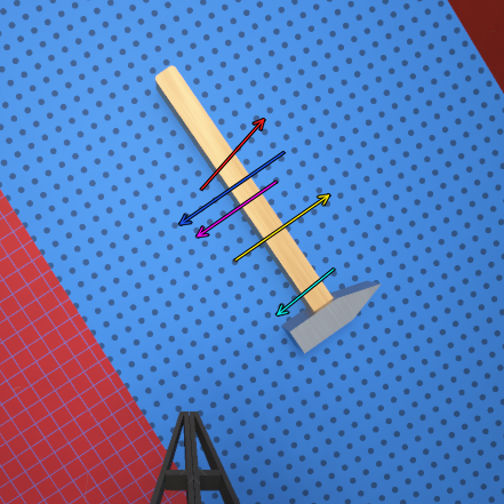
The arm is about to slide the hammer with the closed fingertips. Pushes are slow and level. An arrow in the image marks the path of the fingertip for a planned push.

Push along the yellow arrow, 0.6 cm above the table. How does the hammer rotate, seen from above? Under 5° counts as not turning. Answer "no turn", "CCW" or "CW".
CW
